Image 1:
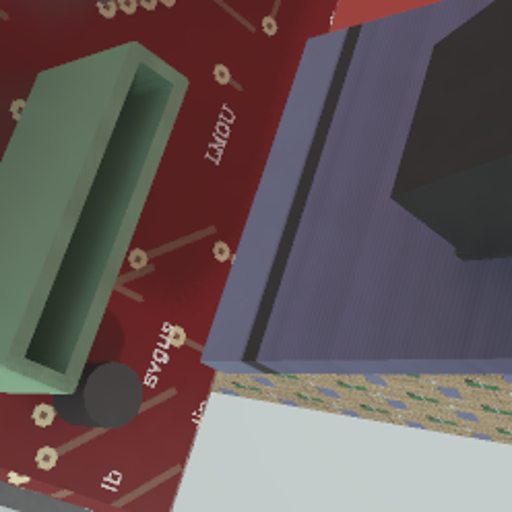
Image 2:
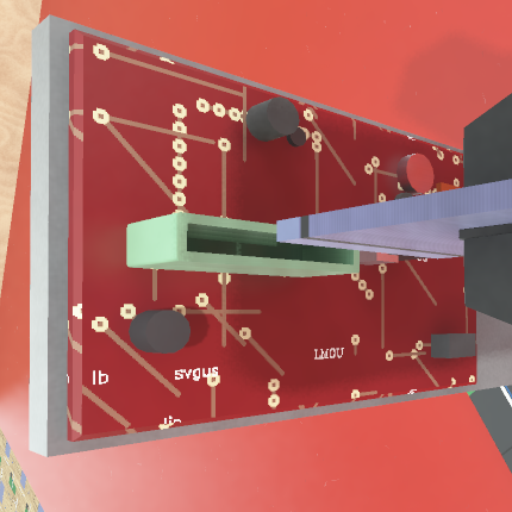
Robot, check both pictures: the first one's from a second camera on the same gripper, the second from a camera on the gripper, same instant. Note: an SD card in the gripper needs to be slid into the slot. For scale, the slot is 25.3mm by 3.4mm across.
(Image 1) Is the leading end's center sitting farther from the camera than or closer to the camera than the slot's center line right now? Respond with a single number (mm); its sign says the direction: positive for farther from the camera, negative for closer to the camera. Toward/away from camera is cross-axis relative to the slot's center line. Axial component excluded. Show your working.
Image 1: leading end at (266, 199), slot at (103, 212)
Image 2: leading end at (366, 242), slot at (280, 246)
Let g be the gap along the axis, d the offset away from image 1's camera, and s the offset downward in image 1
s ≈ 0.9 mm
In image 1 it looks 10.2 mm out along the axis: 0.54 g + 0.84 d - 0.01 s = 10.2
In image 2 it looks 0.9 mm across the axis (down is positive): 0.91 d + 0.41 s = 0.9
Solving: g = 18.0 mm, d = 0.6 mm
So: 0.6
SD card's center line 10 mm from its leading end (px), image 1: (375, 182)
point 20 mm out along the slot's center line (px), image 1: (278, 183)
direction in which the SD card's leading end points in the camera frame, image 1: [-0.78, 0.02, 0.62]
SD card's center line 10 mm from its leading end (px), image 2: (429, 234)
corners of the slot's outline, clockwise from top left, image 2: (187, 222), (353, 242), (353, 264), (187, 251)
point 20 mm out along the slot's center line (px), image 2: (381, 232)
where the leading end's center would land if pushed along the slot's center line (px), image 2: (277, 253)
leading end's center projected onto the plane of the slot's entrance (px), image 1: (112, 223)
